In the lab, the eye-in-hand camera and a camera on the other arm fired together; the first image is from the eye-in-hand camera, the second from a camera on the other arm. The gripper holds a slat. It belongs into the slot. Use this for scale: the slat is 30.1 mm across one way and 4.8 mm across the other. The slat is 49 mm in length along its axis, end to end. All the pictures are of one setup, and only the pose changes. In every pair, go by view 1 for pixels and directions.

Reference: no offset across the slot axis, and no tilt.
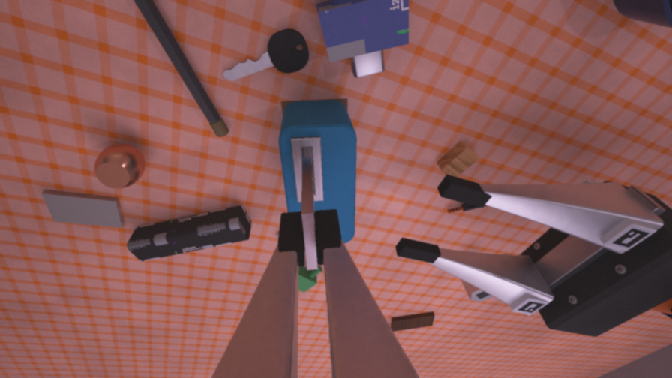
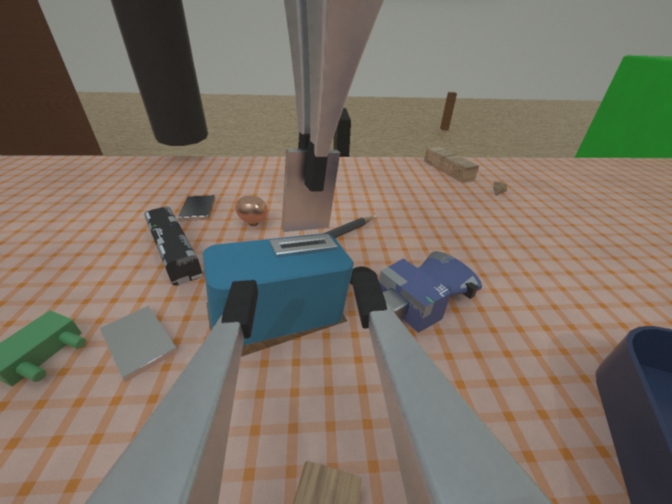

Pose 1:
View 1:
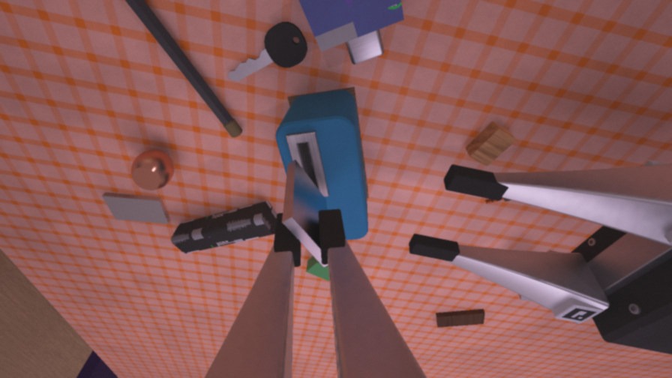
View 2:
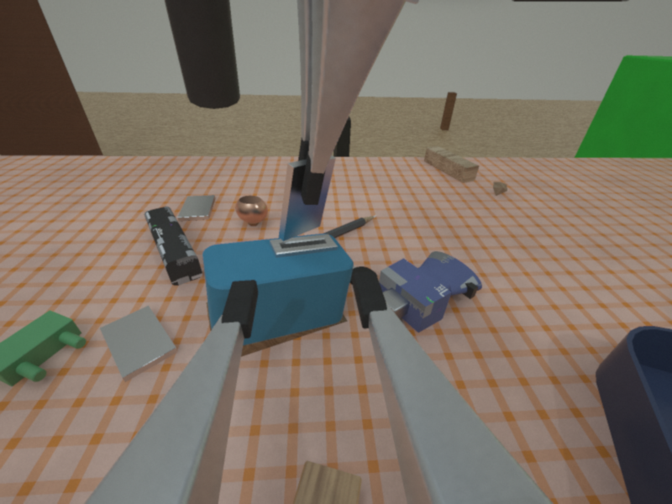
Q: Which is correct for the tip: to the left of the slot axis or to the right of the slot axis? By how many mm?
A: right, 2 mm
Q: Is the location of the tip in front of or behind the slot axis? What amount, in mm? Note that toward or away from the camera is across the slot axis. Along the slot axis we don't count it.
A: behind, 3 mm
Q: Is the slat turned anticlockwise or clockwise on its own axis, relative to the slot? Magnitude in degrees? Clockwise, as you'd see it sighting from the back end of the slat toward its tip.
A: anticlockwise, 21°

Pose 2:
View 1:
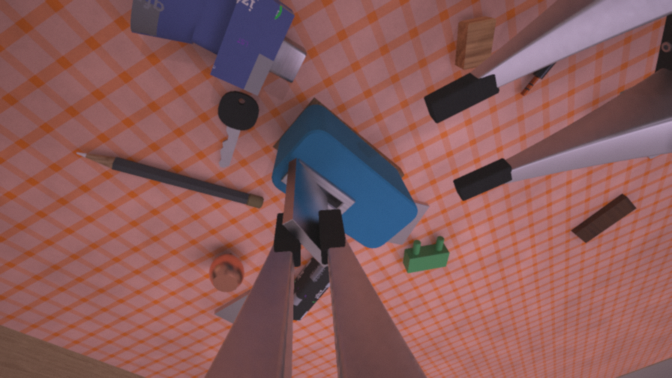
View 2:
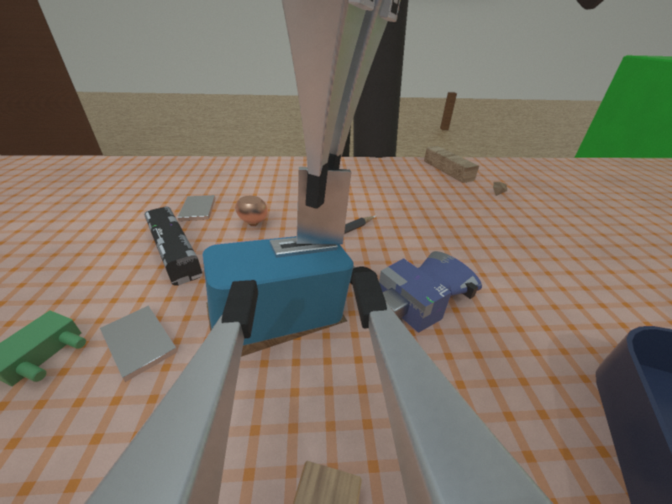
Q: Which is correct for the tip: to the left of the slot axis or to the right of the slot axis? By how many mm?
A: left, 6 mm
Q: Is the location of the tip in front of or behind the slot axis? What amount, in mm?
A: in front, 8 mm
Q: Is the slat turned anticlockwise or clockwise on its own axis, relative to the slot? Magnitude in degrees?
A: clockwise, 17°

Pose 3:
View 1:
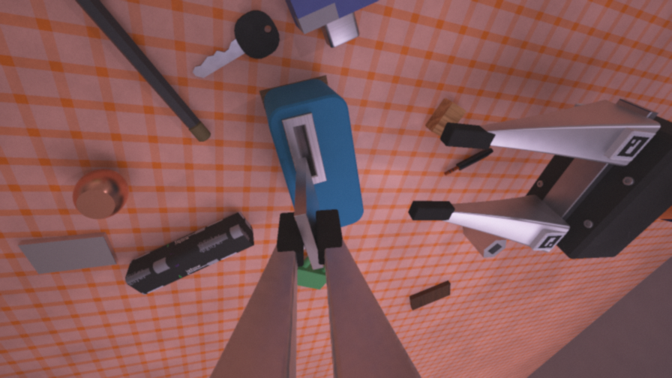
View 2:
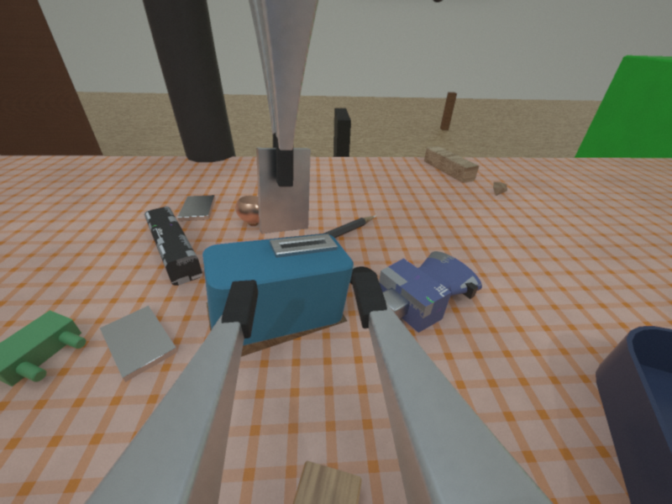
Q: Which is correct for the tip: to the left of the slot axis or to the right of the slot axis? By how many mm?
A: left, 5 mm
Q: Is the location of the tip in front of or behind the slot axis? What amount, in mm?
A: behind, 12 mm
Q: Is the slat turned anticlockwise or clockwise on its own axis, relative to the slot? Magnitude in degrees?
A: anticlockwise, 2°

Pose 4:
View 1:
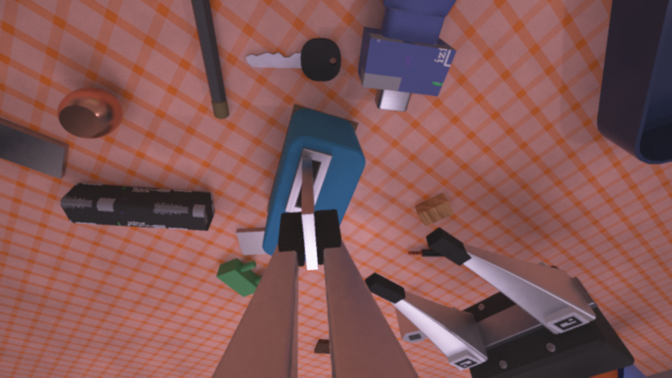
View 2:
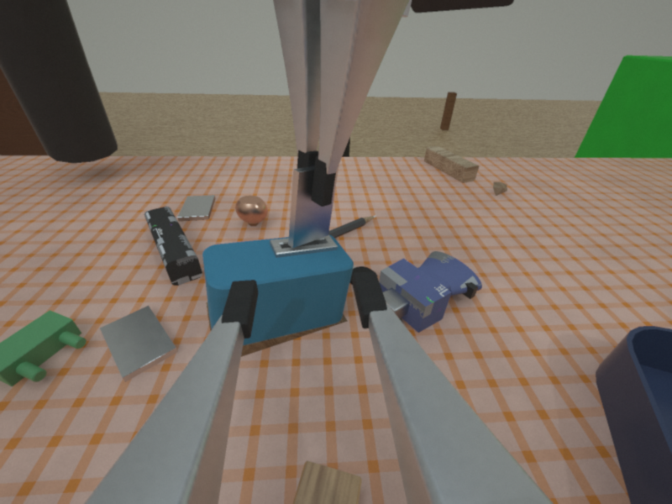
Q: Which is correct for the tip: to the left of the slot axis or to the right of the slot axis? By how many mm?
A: right, 1 mm
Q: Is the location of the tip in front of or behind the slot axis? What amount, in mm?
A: in front, 3 mm
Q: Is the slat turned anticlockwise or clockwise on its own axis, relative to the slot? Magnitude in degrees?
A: anticlockwise, 19°

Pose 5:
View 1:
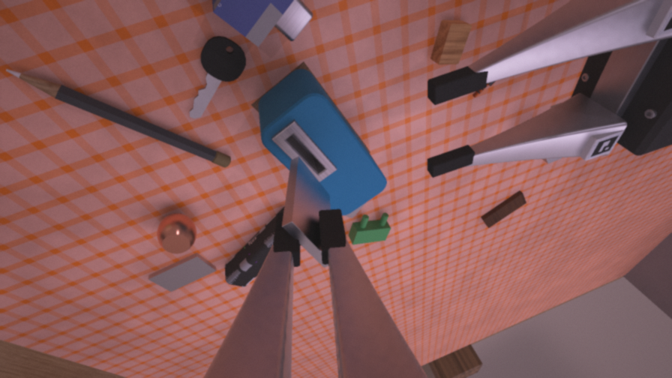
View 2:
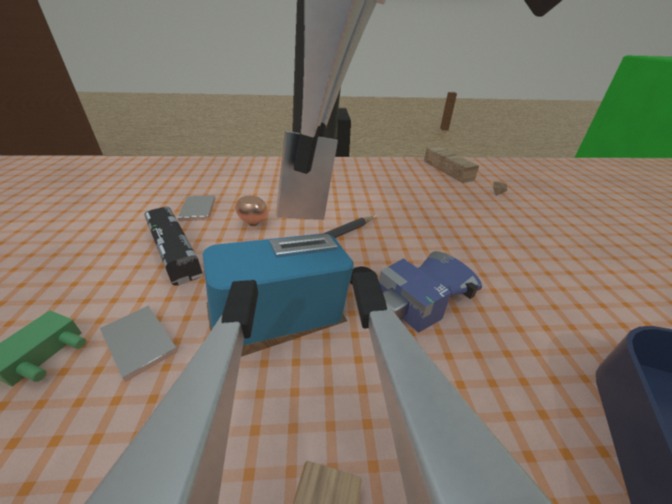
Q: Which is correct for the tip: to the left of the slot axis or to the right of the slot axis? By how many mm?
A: left, 1 mm
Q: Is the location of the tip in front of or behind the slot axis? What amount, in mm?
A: behind, 4 mm
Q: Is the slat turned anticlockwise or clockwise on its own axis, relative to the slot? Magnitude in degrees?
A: clockwise, 3°
